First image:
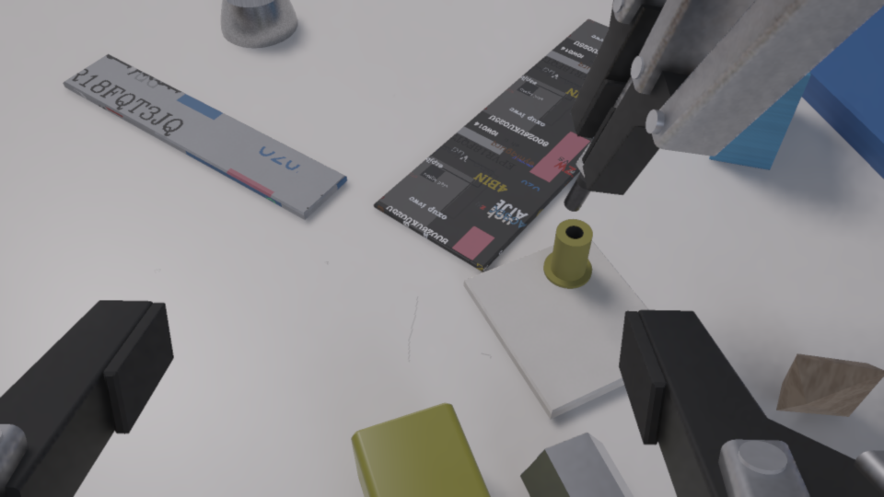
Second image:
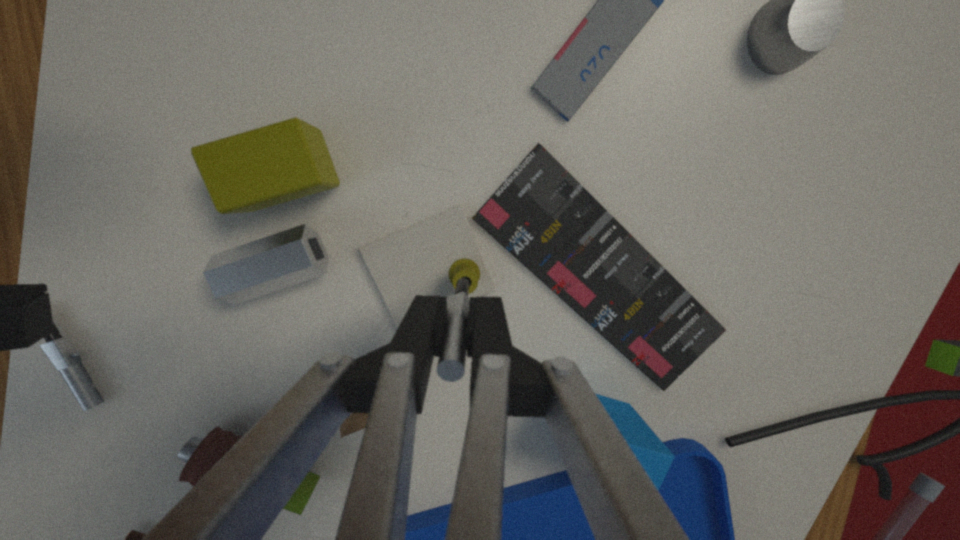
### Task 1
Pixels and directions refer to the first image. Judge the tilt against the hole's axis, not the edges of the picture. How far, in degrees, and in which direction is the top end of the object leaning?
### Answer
15° to the right

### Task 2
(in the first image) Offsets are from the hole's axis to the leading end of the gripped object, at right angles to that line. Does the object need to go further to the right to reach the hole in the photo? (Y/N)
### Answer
Y

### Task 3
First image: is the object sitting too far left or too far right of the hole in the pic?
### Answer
too far left

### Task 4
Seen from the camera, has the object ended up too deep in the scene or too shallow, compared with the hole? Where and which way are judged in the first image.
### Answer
Too shallow
